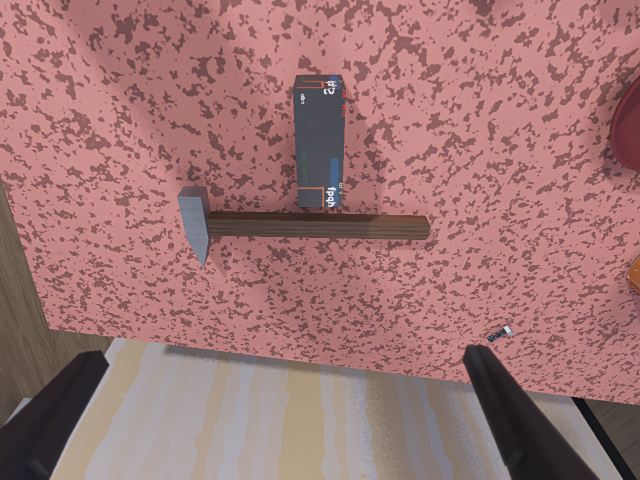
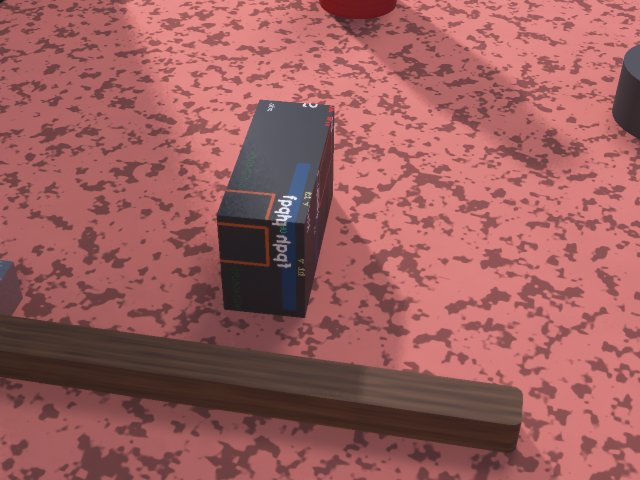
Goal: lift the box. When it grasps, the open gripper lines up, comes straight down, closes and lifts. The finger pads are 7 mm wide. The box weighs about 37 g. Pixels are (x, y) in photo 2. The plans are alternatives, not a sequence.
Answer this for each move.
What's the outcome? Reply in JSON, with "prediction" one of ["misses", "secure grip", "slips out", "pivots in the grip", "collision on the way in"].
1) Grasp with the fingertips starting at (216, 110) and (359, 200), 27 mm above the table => {"prediction": "slips out"}
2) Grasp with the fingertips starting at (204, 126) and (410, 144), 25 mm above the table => {"prediction": "misses"}
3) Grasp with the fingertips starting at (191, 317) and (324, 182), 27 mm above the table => {"prediction": "collision on the way in"}
